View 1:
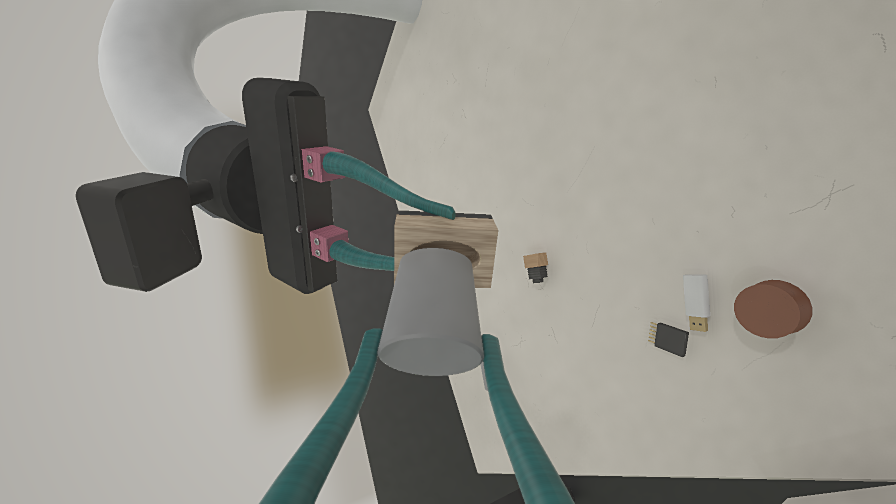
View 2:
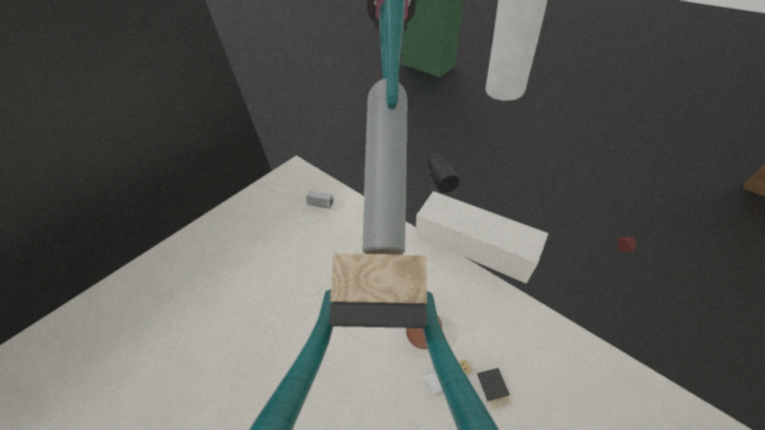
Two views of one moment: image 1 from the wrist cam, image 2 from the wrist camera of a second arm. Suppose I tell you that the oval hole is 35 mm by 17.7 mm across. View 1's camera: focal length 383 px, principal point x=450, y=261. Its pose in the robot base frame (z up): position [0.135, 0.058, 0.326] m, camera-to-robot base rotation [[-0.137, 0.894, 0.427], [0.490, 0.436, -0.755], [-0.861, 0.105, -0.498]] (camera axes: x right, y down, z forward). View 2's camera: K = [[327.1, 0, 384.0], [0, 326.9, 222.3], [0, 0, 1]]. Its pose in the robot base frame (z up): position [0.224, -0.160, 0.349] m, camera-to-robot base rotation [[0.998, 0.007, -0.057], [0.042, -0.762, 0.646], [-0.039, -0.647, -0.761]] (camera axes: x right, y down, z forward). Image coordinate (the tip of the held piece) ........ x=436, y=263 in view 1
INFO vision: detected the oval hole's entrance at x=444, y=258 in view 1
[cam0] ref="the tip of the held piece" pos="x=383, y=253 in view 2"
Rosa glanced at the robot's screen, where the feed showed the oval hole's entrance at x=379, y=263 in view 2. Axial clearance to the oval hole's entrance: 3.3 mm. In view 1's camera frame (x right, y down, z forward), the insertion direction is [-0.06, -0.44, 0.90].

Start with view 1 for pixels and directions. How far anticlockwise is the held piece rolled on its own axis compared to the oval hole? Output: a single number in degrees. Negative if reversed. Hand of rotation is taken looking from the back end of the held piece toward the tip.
0
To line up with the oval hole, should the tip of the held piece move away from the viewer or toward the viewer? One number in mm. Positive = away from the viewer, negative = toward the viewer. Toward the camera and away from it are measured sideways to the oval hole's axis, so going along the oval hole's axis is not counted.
-1
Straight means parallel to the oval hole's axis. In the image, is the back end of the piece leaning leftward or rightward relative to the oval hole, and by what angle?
Leftward, 3°
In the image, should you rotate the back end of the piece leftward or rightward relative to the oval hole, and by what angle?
Rightward, 3°
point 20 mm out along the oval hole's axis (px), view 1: x=447, y=278
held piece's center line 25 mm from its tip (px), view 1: x=434, y=290
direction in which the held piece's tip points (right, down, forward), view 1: [-0.01, -0.44, 0.90]
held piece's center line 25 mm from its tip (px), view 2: x=385, y=194
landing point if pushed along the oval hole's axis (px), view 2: x=383, y=261
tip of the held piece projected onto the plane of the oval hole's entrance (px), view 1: x=436, y=260
